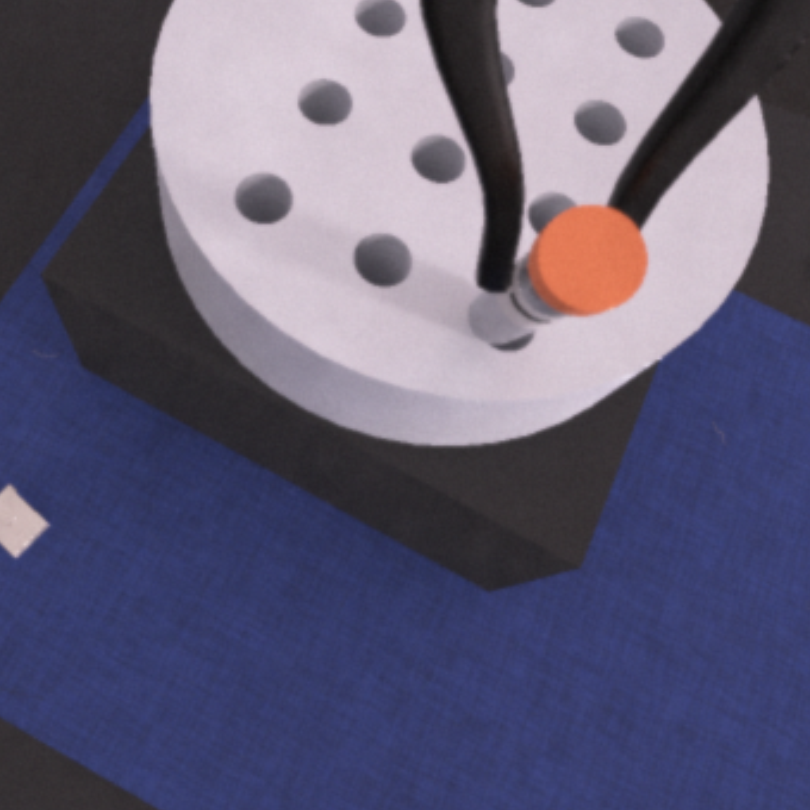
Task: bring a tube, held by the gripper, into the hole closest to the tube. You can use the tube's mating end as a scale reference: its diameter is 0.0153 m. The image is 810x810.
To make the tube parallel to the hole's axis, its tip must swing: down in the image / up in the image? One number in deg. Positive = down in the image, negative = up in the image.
15

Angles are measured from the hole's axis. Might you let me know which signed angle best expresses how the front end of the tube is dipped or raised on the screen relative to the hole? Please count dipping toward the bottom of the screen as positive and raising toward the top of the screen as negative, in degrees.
-15°

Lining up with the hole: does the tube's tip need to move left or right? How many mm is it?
3.8 mm right

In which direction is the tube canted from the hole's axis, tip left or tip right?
right

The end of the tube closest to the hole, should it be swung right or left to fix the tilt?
It should be swung left.

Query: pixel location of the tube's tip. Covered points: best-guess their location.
(495, 316)

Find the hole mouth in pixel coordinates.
(505, 323)

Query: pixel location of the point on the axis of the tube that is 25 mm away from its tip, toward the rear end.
(513, 305)

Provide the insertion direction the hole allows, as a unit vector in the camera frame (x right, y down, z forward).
[-0.09, 0.38, 0.92]

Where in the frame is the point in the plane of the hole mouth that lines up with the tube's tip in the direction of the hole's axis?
(492, 320)

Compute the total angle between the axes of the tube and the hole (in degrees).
17
